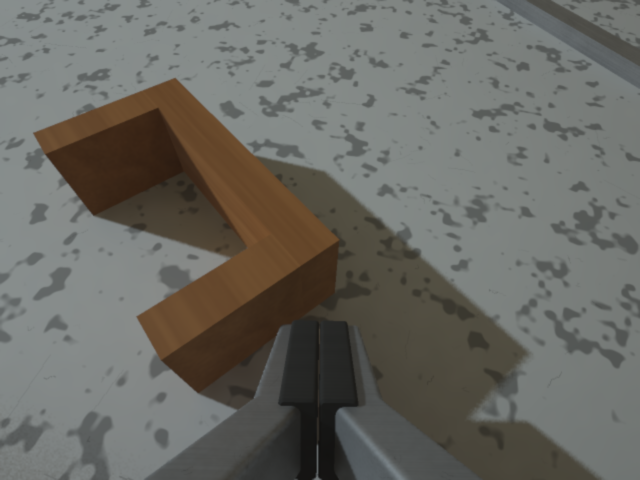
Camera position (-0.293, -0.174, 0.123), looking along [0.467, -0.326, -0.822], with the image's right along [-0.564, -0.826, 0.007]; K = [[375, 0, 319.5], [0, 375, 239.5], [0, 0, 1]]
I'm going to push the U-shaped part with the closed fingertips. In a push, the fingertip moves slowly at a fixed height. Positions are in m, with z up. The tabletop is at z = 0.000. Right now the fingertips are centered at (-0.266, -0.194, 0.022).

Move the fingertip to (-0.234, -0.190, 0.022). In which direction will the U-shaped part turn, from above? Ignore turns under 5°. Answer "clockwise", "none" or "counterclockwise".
none

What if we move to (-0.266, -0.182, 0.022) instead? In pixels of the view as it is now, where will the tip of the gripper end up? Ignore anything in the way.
(281, 376)

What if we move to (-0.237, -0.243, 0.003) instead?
(381, 237)

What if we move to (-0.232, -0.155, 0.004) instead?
(158, 349)

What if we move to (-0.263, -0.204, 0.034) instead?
(347, 305)

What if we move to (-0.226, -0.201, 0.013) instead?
(273, 254)
